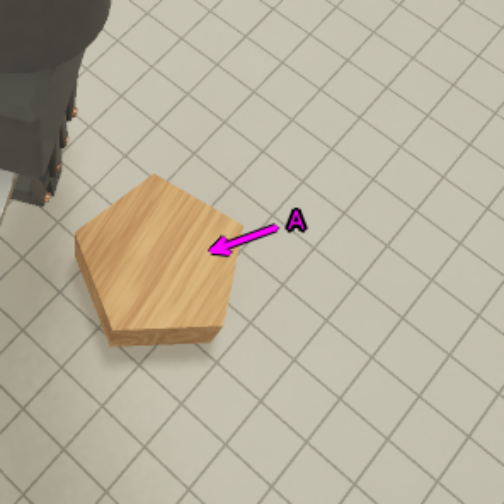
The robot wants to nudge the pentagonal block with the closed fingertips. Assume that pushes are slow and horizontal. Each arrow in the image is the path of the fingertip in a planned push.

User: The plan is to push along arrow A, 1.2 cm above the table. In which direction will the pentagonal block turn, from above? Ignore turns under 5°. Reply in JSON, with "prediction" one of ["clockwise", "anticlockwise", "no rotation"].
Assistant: {"prediction": "no rotation"}
